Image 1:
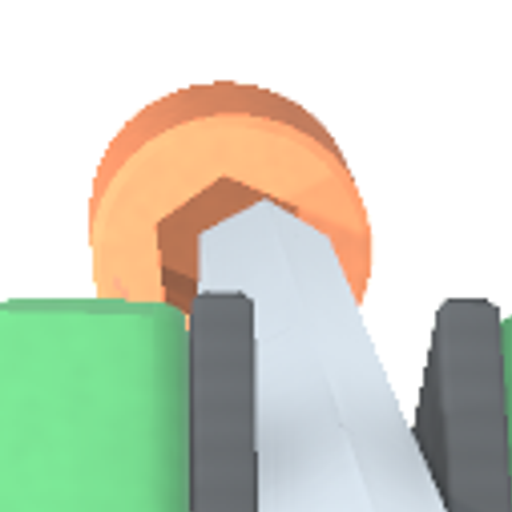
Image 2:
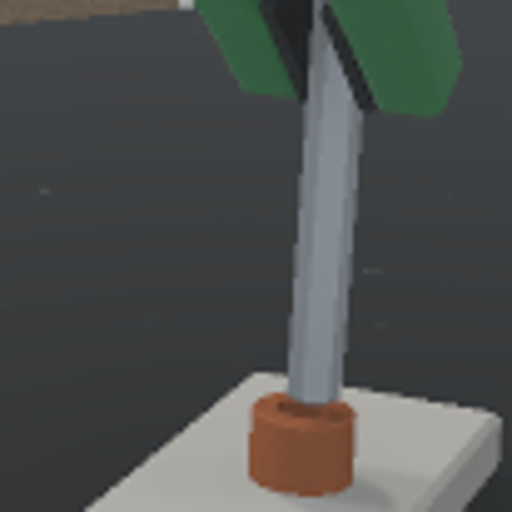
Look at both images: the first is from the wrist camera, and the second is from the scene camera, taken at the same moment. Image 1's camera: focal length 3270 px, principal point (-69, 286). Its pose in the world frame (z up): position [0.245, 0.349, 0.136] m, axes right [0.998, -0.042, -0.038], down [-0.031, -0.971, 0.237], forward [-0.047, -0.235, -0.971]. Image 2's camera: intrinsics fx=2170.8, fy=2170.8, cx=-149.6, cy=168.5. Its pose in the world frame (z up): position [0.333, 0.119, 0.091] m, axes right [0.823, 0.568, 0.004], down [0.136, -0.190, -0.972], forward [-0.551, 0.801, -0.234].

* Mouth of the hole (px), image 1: (231, 256)
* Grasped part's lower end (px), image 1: (262, 269)
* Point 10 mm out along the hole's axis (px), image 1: (246, 321)
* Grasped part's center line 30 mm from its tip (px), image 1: (321, 465)
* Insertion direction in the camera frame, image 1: [0.04, -0.24, 0.97]
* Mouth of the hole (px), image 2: (303, 407)
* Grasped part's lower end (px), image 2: (313, 398)
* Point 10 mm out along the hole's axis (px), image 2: (309, 315)
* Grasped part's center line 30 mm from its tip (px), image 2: (334, 110)
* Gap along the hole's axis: 1.3 mm
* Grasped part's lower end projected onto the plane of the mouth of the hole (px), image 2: (312, 410)
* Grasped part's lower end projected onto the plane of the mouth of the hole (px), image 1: (260, 261)
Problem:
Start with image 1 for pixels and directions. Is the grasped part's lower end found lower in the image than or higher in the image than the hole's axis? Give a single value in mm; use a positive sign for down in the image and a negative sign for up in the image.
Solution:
0.2
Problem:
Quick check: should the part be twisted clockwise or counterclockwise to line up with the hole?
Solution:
counterclockwise
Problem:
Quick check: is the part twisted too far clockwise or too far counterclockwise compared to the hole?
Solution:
clockwise
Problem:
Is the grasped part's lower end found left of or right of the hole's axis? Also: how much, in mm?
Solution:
Right, 1.1 mm
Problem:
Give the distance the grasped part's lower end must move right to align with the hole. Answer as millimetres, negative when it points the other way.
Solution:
-1.1
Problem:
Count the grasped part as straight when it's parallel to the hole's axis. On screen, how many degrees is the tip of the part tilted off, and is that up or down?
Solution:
2.7°, down
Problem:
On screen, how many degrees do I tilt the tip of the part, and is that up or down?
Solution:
2.7°, up
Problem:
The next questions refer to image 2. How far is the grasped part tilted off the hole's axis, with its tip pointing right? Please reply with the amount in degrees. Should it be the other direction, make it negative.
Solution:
-0.8
